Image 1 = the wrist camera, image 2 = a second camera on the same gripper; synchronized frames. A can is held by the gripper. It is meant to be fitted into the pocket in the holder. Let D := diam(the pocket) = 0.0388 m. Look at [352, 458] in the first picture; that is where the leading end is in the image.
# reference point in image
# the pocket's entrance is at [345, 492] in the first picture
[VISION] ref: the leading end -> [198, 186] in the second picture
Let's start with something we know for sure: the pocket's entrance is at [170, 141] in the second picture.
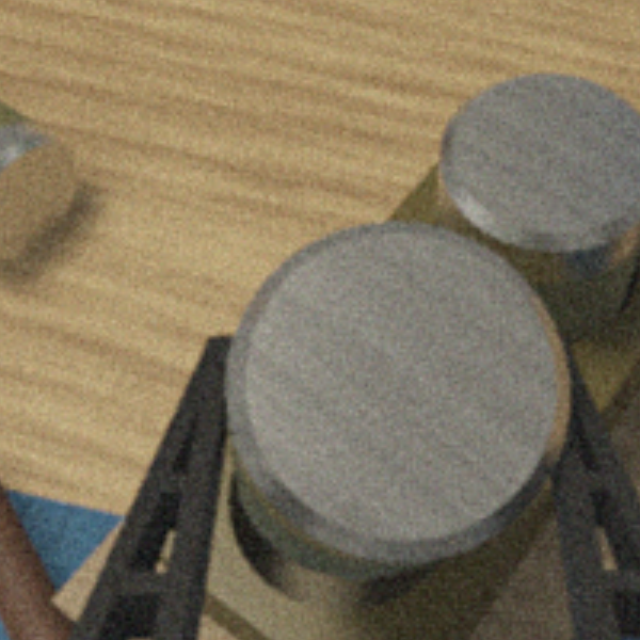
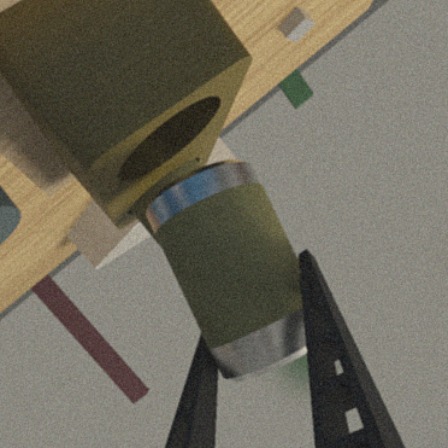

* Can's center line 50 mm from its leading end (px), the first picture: [394, 394]
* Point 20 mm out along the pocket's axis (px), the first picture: [338, 446]
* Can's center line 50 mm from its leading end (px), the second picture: [268, 334]
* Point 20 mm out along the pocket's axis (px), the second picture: [212, 194]
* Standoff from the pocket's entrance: 15.3 mm
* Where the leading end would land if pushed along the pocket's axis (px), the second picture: [166, 145]
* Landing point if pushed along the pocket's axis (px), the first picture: [357, 493]
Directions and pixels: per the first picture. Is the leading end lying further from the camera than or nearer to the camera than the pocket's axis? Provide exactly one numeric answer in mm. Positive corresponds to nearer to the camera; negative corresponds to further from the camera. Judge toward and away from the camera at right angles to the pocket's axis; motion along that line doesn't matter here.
0.4
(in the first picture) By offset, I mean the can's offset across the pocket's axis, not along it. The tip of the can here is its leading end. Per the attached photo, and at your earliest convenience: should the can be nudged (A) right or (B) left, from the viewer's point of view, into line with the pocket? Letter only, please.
B
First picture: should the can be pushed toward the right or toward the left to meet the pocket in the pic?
toward the left
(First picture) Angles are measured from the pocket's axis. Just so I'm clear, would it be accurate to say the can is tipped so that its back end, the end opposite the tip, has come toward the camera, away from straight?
Yes
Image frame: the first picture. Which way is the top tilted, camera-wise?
Toward the camera.
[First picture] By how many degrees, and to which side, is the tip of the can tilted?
6° to the left
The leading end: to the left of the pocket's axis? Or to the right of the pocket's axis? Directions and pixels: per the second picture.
Left
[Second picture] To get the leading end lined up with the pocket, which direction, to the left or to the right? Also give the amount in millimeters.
Right, 1.8 mm
